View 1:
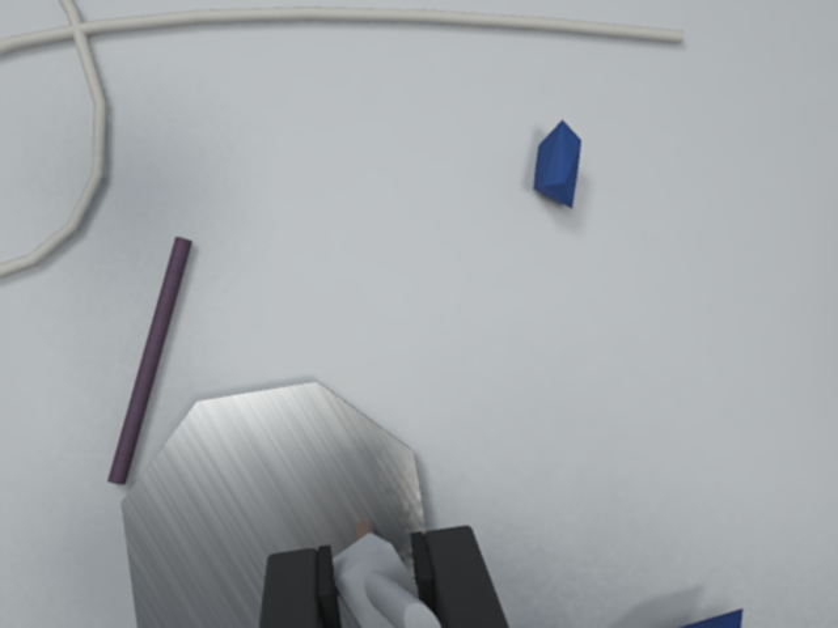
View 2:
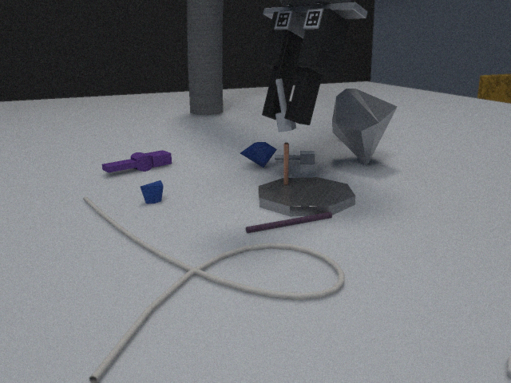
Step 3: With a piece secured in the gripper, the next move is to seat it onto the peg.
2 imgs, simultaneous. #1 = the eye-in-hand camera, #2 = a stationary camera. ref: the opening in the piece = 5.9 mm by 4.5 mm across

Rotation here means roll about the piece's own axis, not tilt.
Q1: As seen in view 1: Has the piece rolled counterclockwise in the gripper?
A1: yes

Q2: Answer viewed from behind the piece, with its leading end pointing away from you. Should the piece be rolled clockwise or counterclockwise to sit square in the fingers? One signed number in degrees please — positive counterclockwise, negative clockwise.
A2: -25.2

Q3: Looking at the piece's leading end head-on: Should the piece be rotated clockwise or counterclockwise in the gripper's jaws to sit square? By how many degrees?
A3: counterclockwise, 25.2 degrees
